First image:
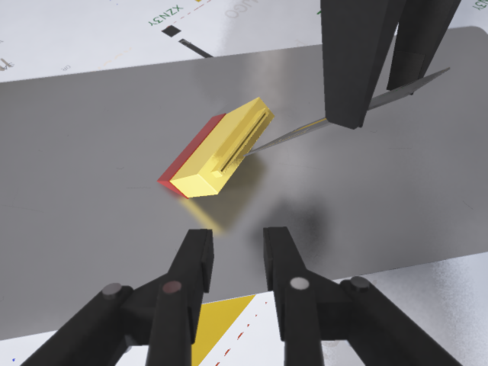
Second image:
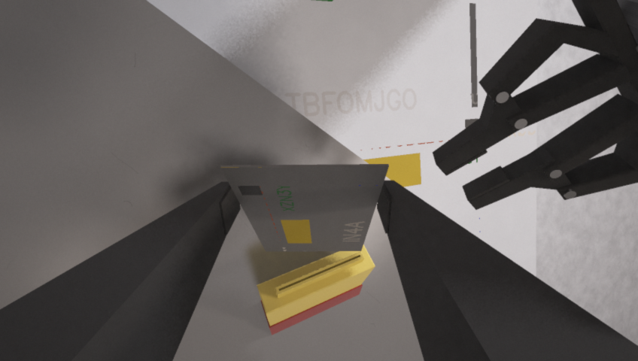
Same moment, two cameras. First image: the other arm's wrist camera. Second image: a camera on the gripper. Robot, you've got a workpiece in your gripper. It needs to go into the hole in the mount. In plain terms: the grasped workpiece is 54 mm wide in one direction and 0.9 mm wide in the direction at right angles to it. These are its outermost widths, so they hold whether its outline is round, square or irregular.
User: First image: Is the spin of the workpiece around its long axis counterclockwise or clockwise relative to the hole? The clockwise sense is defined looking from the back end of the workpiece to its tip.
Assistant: Clockwise

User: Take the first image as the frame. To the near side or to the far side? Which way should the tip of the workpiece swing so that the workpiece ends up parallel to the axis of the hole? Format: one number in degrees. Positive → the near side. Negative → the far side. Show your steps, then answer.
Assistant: Tip at (274, 140)
50 mm back along its center line: (347, 112)
If it were straight, that would be at (343, 119)
The difference has a component of 6.7 px to the far side
At about 1.35 px/mm, that's 6.7 / 1.35 = 5.0 mm
Its back end leans asin(5.0 / 50) = 6° that way, so its tip points to the near side
Answer: -6

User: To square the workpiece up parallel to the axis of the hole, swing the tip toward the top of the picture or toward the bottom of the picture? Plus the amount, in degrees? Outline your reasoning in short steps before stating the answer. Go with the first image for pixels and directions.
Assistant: Tip at (274, 140)
50 mm back along its center line: (347, 112)
If it were straight, that would be at (343, 119)
The difference has a component of 5.2 px toward the top of the picture
At about 2.18 px/mm, that's 5.2 / 2.18 = 2.4 mm
Its back end leans asin(2.4 / 50) = 3° that way, so its tip points toward the bottom of the picture
Answer: Up, 3°

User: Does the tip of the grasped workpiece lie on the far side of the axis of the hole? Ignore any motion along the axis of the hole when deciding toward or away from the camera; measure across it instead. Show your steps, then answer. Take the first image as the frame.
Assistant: The first image: tip at (274, 140), hole at (245, 140)
The second image: tip at (313, 250), hole at (321, 272)
Let g be the gap along the axis, d the offset away from the first image's camera, and s the offset downward in the first image
s ≈ 5.9 mm
In the first image it looks 16.1 mm out along the axis: 0.59 g + 0.81 d - 0.02 s = 16.1
In the second image it looks -7.9 mm across the axis (right is positive): -0.98 d - 0.22 s = -7.9
Solving: g = 18.2 mm, d = 6.7 mm
Answer: Yes

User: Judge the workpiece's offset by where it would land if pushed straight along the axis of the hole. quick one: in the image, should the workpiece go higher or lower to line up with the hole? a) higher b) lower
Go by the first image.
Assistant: a

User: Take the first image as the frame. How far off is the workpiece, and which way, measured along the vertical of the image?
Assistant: 5.9 mm toward the bottom
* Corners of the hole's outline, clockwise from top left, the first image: (264, 112), (266, 114), (222, 170), (221, 169)
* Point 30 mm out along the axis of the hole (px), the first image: (275, 129)
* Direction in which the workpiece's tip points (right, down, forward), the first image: [-0.61, 0.16, 0.77]
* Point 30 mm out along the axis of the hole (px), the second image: (326, 255)
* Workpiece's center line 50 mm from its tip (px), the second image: (309, 213)
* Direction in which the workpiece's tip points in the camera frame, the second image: [0.02, 0.52, 0.85]
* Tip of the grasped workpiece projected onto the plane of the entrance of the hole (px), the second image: (311, 261)
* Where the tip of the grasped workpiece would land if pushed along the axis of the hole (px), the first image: (256, 146)

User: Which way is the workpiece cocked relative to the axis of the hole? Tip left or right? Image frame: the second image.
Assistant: Right
